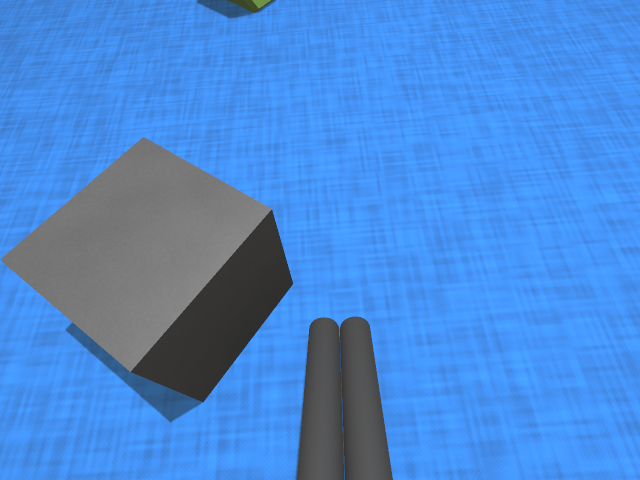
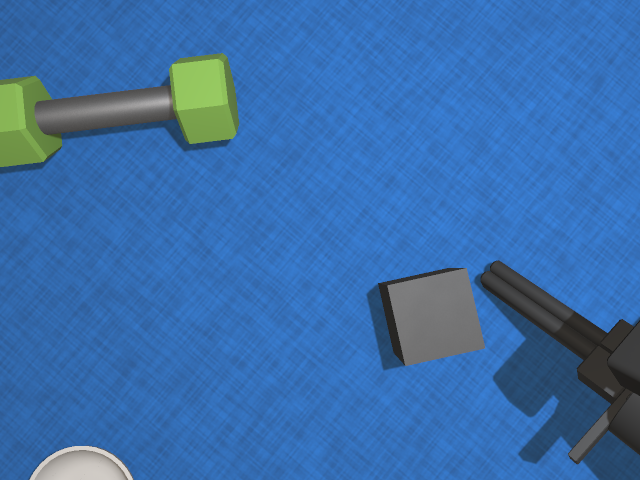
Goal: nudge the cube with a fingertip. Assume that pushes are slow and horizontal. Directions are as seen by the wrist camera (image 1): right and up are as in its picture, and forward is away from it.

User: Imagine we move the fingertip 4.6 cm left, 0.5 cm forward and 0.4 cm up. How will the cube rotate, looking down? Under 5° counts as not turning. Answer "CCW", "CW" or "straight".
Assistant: CW
